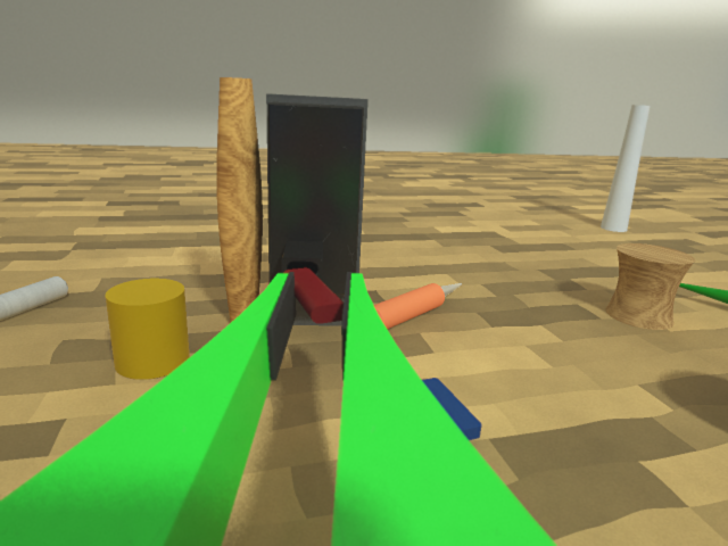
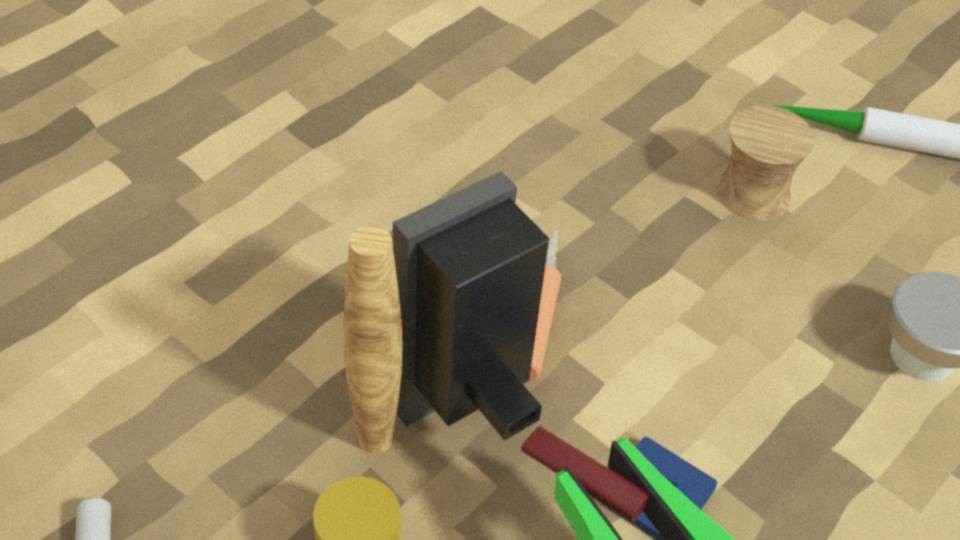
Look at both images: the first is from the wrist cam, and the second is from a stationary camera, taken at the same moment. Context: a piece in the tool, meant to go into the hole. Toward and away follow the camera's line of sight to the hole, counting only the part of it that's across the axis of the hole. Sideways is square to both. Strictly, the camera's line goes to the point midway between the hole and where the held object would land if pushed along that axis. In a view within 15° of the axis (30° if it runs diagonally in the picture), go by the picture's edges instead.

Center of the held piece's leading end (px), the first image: [297, 275]
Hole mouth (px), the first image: [302, 269]
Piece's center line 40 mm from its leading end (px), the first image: [326, 309]
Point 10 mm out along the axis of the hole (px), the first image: [300, 279]
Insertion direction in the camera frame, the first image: [-0.07, -0.34, 0.94]
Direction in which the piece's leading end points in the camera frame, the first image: [-0.33, -0.24, 0.91]
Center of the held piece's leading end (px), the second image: [531, 438]
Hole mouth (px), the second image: [523, 423]
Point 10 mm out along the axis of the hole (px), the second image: [541, 444]
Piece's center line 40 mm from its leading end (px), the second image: [632, 502]
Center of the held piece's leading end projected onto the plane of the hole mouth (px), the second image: [519, 425]
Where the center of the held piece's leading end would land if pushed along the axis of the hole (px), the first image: [298, 270]
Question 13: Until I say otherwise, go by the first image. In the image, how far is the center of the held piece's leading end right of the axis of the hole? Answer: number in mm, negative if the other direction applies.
-1.4
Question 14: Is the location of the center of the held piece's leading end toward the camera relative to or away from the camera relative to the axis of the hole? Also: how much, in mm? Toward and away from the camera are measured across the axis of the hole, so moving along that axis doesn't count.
Away, 0.3 mm
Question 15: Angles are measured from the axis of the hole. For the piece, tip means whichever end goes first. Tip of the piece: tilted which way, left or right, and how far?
14° to the left
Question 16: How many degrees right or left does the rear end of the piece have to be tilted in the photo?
14° left.
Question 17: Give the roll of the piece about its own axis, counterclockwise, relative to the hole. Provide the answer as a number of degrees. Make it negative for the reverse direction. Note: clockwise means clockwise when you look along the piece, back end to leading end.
3
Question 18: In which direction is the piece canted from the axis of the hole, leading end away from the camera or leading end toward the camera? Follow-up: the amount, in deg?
Away, 8°
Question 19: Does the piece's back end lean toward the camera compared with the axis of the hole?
Yes
